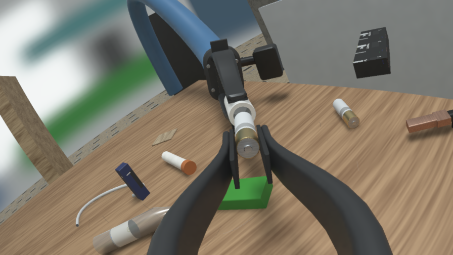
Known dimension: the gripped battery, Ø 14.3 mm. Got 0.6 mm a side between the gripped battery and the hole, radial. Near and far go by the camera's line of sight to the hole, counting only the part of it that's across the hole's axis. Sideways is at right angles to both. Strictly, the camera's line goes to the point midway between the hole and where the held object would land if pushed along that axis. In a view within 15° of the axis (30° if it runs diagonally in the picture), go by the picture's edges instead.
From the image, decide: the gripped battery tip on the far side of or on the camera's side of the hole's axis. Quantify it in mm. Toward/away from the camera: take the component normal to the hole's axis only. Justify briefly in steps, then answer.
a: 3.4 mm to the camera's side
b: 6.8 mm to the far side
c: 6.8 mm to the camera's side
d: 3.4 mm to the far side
Leading end at (243, 120), hole at (242, 115)
Gap along the axis ≈ 19.2 mm
Pushed straight in, it lands at (239, 112)
Its miss has a component of 3.8 px towards the camera
Scale that way ≈ 1.11 px/mm
Offset = 3.8 / 1.11 = 3.4 mm
Answer: a
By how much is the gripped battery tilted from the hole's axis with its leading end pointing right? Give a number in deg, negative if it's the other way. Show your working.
Leading end at (243, 120)
50 mm back along its center line: (248, 148)
If it were straight, that would be at (257, 150)
The difference has a component of 7.1 px left
At about 1.7 px/mm, that's 7.1 / 1.7 = 4.2 mm
Its rear end leans asin(4.2 / 50) = 5° that way, so its leading end points right
Answer: 5
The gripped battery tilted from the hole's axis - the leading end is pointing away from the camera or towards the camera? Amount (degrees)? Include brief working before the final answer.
Leading end at (243, 120)
50 mm back along its center line: (248, 148)
If it were straight, that would be at (257, 150)
The difference has a component of 5.4 px towards the camera
At about 1.47 px/mm, that's 5.4 / 1.47 = 3.7 mm
Its rear end leans asin(3.7 / 50) = 4° that way, so its leading end points away from the camera
Answer: away, 4°
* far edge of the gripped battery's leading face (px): (247, 128)
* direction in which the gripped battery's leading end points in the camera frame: [0.01, -0.35, 0.94]
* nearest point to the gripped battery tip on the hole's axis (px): (246, 123)
